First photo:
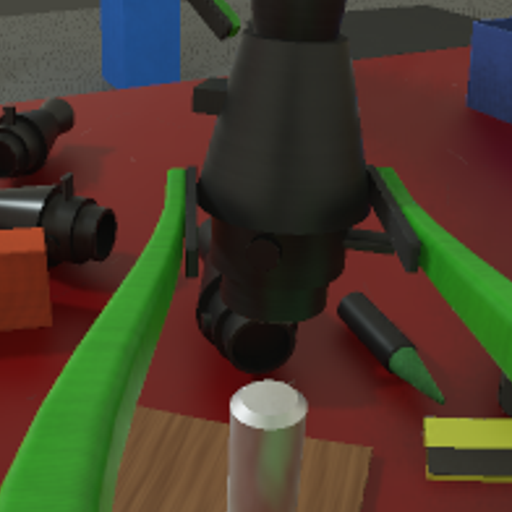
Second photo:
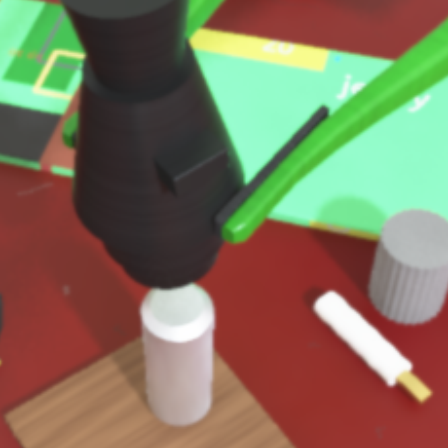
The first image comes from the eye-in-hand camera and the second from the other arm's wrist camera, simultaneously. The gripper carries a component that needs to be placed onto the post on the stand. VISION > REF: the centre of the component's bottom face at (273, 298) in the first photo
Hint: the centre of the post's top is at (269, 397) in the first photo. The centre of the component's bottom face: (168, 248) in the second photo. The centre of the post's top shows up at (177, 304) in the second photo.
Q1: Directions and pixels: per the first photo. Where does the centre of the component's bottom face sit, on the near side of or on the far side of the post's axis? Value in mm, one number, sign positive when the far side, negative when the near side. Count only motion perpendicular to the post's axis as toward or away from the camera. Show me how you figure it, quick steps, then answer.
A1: The first photo: bottom at (273, 298), post at (269, 397)
The second photo: bottom at (168, 248), post at (177, 304)
Let g be the gap along the axis, d the offset away from the first photo's camera, and s the offset to the right in the first photo
s ≈ -0.3 mm
In the first photo it looks 18.8 mm out along the axis: 0.79 g + 0.61 d = 18.8
In the second photo it looks 11.1 mm out along the axis: 0.56 g - 0.57 d + 0.59 s = 11.1
Solving: g = 22.2 mm, d = 2.0 mm
So: 2.0

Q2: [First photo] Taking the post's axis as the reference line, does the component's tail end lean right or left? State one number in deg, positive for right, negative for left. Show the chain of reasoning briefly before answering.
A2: Bottom at (273, 298)
50 mm back along its center line: (295, 35)
If it were straight, that would be at (283, 38)
The difference has a component of 12.1 px right
At about 5.88 px/mm, that's 12.1 / 5.88 = 2.1 mm
Its tail end leans asin(2.1 / 50) = 2° that way, so its bottom points left
So: 2

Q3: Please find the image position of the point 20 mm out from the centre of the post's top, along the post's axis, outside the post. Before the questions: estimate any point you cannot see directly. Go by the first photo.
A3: (274, 314)

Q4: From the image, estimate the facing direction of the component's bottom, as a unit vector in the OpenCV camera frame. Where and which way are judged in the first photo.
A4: [-0.05, 0.97, 0.22]

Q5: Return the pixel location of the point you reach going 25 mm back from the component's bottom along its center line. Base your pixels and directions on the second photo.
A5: (154, 165)

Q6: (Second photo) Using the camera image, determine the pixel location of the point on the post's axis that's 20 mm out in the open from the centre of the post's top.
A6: (175, 248)

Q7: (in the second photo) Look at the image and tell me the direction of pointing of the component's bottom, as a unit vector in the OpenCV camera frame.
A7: [0.12, 0.63, 0.77]

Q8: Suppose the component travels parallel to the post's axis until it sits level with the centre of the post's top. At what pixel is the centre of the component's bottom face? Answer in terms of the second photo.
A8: (170, 311)

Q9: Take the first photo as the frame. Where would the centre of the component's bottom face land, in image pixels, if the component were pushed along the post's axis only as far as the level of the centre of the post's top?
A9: (268, 390)

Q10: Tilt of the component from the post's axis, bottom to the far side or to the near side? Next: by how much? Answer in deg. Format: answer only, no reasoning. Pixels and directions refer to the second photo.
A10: 1° to the far side
